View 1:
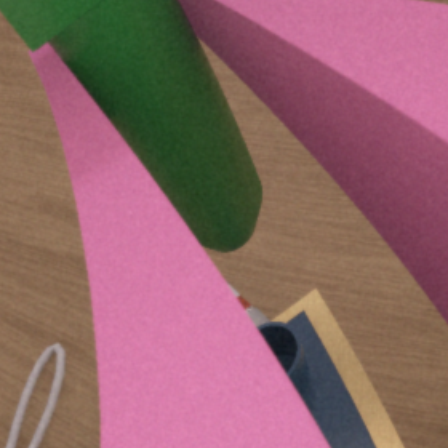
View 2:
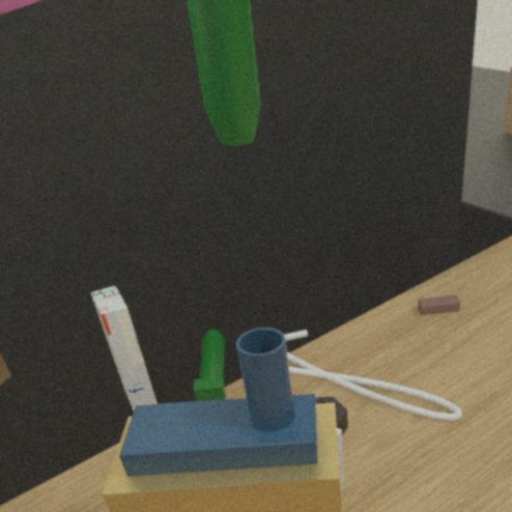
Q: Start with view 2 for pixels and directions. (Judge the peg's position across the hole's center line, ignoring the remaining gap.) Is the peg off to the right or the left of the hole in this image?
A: The right
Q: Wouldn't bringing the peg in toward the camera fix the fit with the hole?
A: No
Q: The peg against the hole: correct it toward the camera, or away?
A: away
